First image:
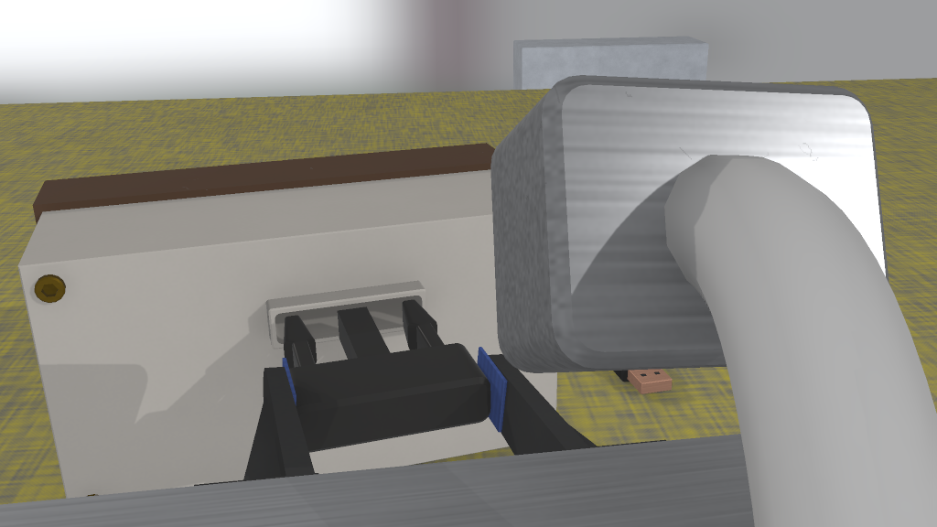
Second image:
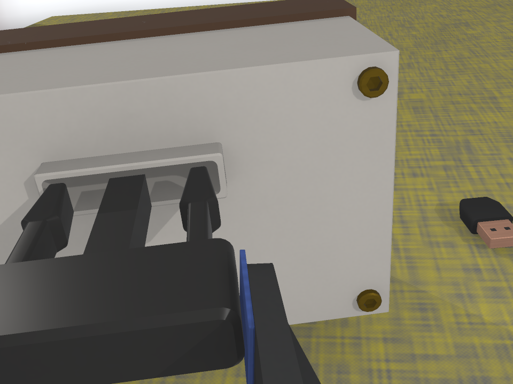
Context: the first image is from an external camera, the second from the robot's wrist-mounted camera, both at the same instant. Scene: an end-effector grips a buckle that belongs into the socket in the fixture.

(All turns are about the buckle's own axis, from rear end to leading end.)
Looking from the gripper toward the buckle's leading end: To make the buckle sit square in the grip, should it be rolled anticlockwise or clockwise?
Clockwise
